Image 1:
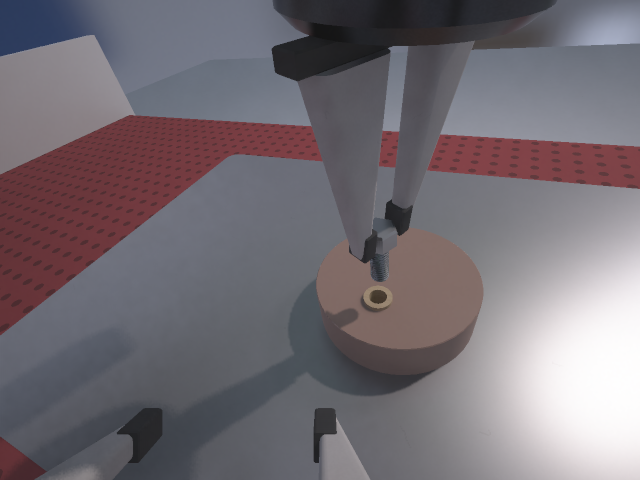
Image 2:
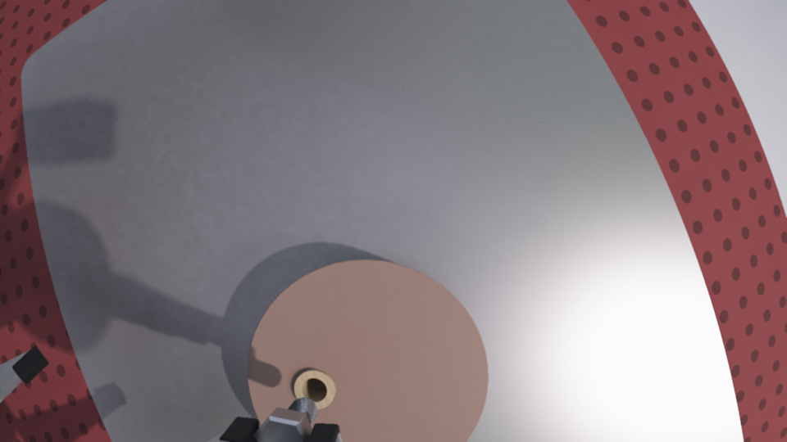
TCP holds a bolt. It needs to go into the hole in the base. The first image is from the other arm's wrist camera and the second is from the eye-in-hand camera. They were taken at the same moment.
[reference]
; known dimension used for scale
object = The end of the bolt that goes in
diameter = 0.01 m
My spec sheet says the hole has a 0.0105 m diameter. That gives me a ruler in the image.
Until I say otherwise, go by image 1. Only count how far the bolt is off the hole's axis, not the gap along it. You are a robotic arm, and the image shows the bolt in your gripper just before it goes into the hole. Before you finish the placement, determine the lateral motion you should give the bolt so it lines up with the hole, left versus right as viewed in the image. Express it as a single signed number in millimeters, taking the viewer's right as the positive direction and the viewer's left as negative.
-1.4 mm

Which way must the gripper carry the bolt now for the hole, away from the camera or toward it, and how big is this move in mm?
Away from the camera, 1.3 mm.

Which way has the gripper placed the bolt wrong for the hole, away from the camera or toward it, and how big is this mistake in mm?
Toward the camera, 1.3 mm.
